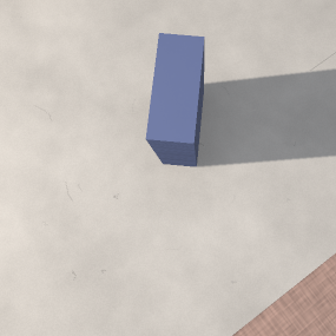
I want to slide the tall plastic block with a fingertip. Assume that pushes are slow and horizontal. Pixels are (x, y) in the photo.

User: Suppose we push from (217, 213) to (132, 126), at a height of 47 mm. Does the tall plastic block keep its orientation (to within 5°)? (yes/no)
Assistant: no
